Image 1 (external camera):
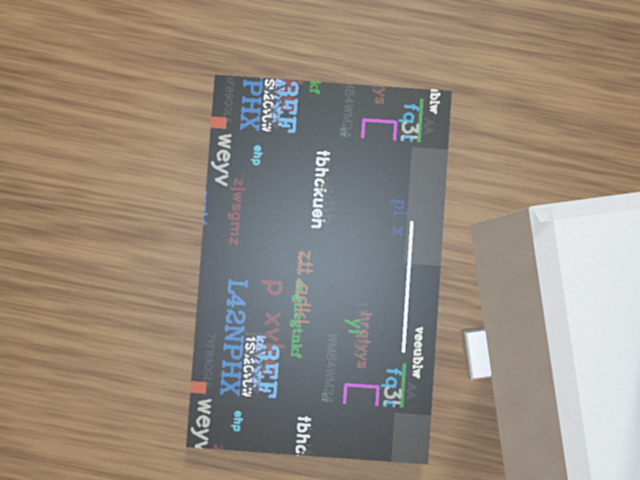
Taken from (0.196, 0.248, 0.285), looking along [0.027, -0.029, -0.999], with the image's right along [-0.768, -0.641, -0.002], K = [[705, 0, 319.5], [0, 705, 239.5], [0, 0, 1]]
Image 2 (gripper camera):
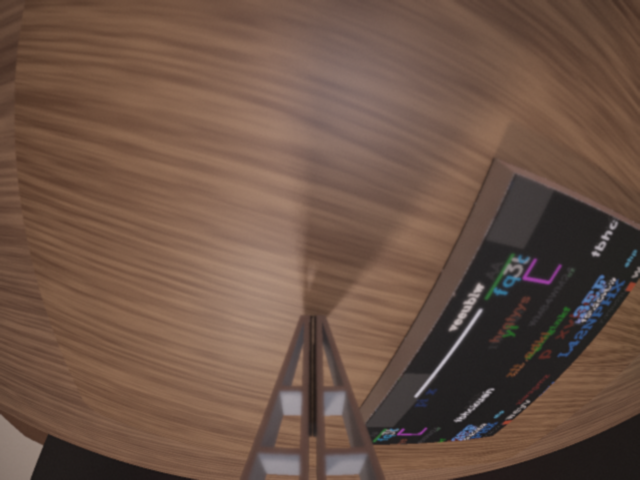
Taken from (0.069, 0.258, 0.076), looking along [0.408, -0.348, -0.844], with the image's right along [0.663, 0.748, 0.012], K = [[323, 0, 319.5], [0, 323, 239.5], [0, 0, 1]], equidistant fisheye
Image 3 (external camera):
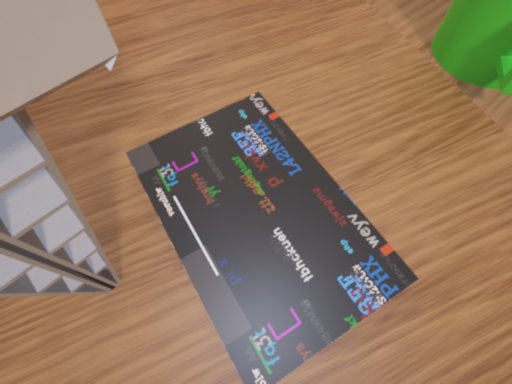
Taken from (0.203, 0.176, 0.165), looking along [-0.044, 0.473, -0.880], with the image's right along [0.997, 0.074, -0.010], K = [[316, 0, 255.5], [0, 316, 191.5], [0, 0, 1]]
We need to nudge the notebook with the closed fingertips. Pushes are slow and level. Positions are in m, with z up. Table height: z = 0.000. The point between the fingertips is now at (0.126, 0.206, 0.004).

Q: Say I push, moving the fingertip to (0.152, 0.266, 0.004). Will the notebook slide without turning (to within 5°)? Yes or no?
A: No
